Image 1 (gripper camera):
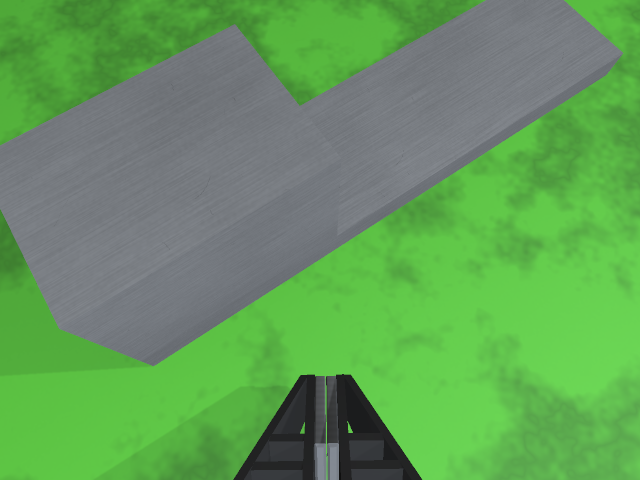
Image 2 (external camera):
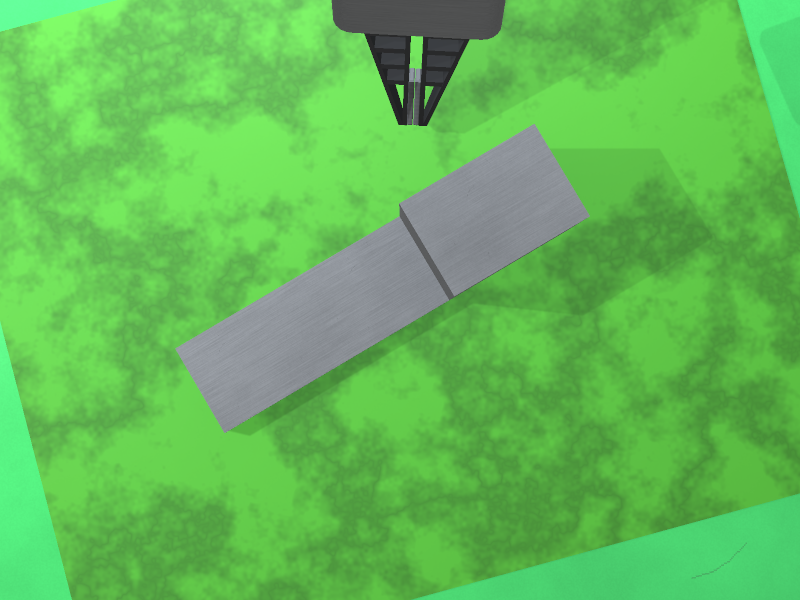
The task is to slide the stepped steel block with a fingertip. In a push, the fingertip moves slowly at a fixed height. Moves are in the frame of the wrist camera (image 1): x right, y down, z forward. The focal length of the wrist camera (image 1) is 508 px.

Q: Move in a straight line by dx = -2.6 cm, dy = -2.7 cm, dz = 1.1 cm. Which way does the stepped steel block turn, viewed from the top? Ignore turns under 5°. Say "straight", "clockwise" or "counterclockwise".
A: clockwise
